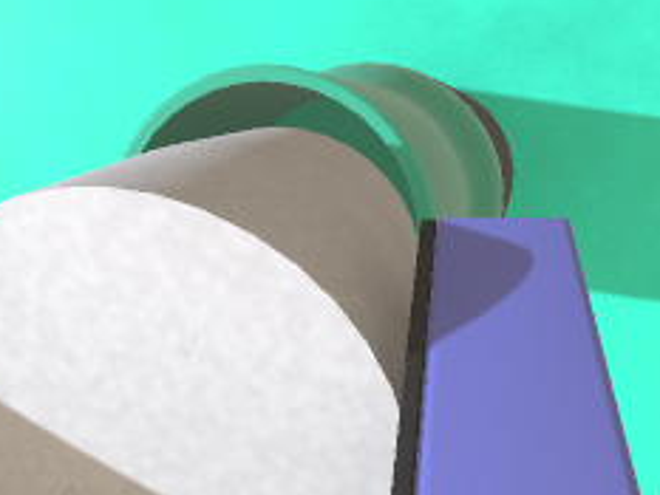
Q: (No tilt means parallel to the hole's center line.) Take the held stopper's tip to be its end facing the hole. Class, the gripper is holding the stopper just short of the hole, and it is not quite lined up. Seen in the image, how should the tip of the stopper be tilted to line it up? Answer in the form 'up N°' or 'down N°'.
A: down 8°

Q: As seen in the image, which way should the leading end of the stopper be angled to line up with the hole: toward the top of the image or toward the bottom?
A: bottom

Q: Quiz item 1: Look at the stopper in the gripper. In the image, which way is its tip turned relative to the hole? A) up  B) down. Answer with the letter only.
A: A

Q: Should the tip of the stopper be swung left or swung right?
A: It should be swung right.

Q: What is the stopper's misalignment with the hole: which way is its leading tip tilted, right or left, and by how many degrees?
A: Left, 2 degrees

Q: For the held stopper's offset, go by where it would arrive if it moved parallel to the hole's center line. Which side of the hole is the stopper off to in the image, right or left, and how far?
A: Right, 3 mm

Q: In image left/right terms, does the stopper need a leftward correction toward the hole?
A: Yes

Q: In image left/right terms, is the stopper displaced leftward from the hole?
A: No

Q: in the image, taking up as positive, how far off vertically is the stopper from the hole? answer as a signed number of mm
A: -2 mm
